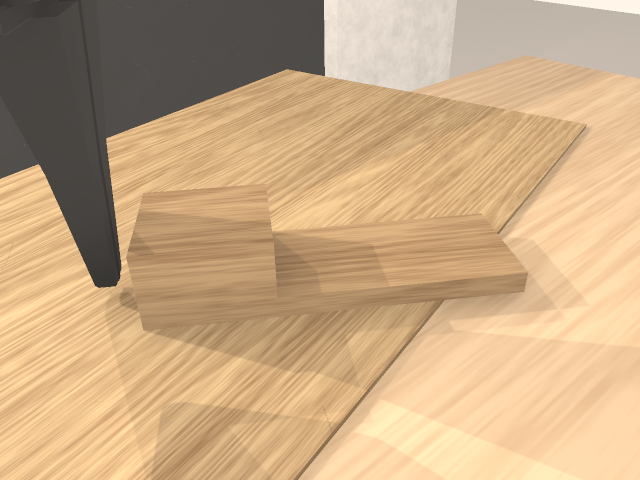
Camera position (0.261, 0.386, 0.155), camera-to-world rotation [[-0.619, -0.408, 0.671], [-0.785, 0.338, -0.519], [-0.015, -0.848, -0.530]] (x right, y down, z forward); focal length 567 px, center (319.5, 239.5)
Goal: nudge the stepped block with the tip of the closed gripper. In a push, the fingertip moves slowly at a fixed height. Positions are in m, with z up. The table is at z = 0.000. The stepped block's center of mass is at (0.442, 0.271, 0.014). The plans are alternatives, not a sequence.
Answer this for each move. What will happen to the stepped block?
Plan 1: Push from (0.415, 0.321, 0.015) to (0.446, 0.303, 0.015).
It slides, and turns clockwise by about 15° (seen from above).
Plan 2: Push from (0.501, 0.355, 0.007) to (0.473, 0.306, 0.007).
It slides along with almost no turn.
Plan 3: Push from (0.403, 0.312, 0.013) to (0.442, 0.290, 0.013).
It slides, and turns clockwise by about 15° (seen from above).
